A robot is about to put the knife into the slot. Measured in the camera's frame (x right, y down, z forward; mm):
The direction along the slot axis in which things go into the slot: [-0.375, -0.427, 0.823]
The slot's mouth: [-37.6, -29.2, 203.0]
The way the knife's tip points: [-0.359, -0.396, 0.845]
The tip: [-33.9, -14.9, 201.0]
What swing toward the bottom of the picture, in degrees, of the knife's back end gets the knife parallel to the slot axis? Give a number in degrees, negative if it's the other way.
2
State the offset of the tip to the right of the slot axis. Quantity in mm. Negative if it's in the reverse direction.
0.4
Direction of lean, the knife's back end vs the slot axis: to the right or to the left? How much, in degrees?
1 degree left
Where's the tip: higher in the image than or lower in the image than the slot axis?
lower
